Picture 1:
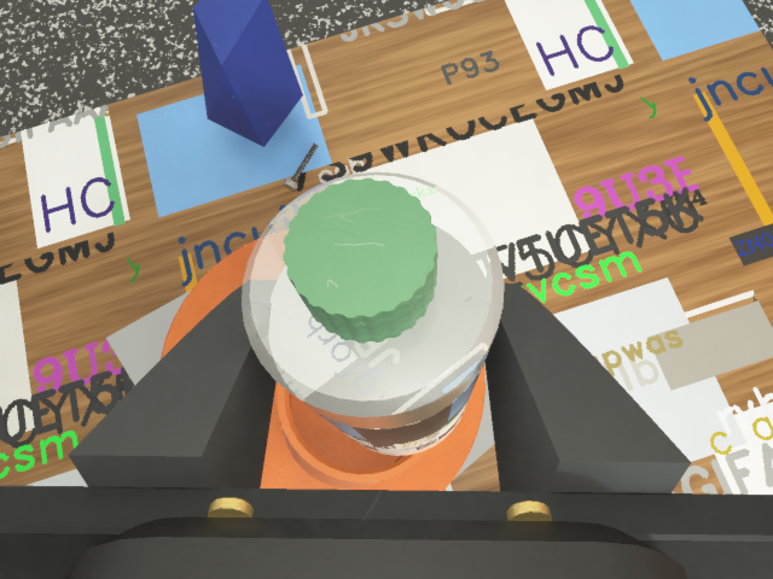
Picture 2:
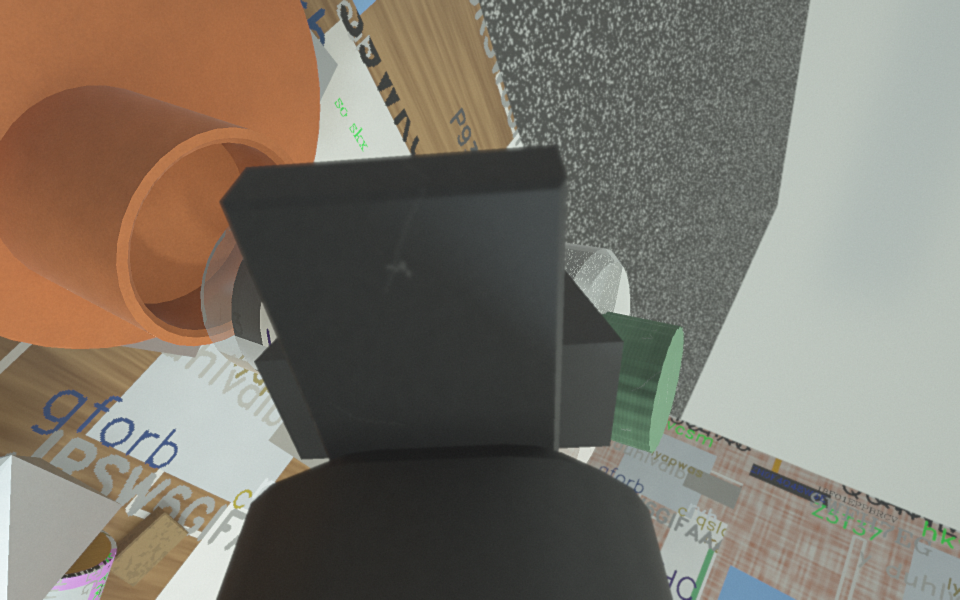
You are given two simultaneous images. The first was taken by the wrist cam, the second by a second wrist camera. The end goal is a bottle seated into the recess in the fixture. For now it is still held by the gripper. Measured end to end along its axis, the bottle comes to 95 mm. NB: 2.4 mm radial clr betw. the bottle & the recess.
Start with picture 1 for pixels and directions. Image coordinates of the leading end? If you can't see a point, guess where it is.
(398, 383)
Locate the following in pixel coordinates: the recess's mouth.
(363, 392)
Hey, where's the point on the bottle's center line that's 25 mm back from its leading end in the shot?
(393, 364)
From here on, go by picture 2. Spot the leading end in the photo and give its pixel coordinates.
(276, 286)
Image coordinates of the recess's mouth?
(228, 241)
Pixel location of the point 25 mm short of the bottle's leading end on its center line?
(350, 306)
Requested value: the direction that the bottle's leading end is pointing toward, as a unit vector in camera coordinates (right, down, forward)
[-0.86, -0.19, 0.48]
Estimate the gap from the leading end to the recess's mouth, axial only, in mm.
11.8
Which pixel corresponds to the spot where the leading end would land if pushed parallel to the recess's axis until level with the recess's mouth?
(241, 271)
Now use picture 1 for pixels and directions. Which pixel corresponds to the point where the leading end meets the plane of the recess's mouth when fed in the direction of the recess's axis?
(392, 391)
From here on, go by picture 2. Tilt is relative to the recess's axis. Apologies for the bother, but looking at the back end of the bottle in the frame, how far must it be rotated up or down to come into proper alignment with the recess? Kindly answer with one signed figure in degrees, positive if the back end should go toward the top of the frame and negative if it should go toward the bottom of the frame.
-7°
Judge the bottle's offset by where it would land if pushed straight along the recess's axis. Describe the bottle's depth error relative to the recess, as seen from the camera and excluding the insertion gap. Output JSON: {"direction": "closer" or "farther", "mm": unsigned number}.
{"direction": "farther", "mm": 7.9}
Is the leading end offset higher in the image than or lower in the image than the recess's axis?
Lower
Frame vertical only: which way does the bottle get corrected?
Toward the top
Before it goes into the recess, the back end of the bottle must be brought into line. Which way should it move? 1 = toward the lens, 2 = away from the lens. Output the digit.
2
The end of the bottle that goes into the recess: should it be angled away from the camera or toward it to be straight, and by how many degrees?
Toward the camera, 11°
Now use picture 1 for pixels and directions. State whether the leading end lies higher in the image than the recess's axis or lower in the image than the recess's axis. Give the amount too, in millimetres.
0.5 mm higher
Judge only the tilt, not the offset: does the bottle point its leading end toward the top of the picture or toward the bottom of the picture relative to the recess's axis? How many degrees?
2 degrees up
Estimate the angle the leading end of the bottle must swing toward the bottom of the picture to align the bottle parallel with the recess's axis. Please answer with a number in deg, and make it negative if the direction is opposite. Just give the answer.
2
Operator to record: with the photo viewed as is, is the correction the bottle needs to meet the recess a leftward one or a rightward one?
Leftward
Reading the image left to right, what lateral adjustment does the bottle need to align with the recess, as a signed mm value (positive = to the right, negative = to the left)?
-9.6 mm
